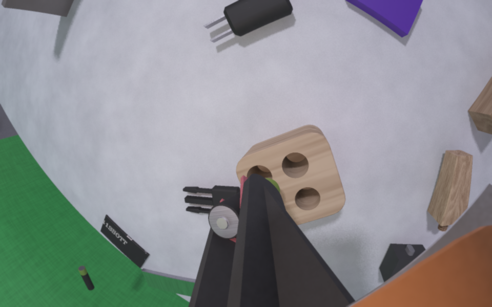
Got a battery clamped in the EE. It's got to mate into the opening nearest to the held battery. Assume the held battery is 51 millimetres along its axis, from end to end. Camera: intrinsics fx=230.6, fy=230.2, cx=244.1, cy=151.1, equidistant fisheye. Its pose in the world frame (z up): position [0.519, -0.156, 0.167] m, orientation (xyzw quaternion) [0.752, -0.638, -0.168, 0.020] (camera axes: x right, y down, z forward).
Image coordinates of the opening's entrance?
[259, 177]
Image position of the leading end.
[268, 190]
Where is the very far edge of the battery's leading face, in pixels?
[263, 201]
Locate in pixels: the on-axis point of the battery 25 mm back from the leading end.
[250, 203]
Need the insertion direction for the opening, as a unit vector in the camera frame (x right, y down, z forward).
[0.23, -0.24, 0.94]
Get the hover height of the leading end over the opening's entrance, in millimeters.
13.1
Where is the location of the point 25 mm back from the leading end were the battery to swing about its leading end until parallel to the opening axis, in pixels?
[260, 211]
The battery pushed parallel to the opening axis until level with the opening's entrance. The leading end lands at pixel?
[270, 181]
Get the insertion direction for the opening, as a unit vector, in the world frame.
[0.00, 0.00, -1.00]
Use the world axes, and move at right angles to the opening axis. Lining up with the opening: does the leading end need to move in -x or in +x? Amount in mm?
1.2 mm +x
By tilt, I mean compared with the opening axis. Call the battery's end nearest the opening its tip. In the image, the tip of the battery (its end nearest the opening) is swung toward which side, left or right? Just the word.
right
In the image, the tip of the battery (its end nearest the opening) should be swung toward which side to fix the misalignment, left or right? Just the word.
left
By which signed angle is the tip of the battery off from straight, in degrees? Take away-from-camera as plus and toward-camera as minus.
+4°
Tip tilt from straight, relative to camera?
4° away from the camera.
